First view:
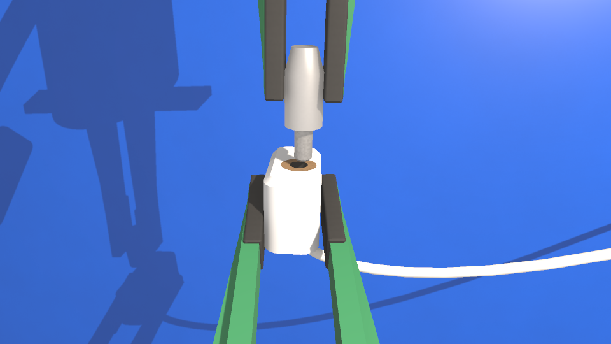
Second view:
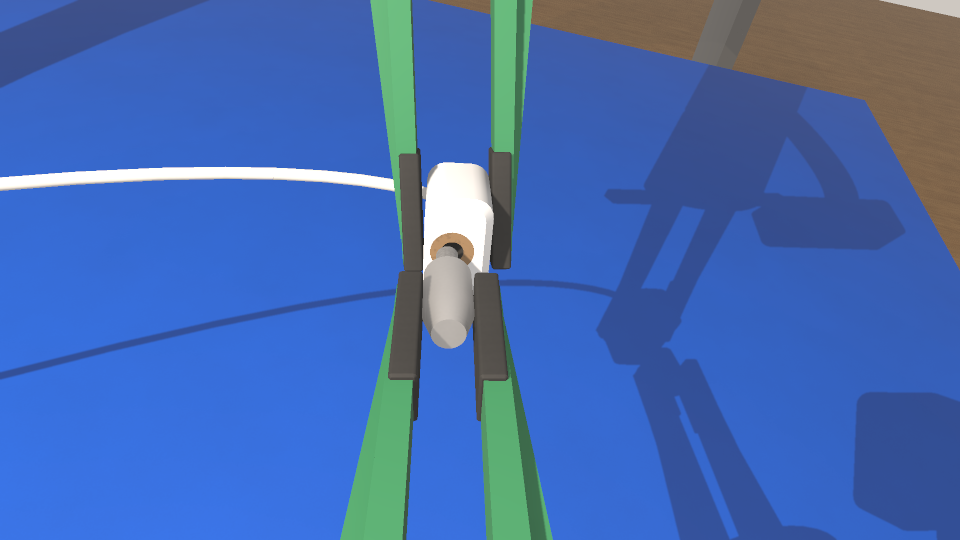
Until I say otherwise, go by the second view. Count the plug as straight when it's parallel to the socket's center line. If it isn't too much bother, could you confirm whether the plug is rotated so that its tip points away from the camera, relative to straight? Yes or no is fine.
Yes

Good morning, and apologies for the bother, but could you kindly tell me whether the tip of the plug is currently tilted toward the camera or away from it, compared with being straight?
Away

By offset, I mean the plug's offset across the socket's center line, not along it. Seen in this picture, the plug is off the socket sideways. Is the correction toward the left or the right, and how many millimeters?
Toward the right, 1.3 mm

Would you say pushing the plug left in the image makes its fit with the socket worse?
Yes

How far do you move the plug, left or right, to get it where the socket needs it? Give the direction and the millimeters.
1.3 mm right
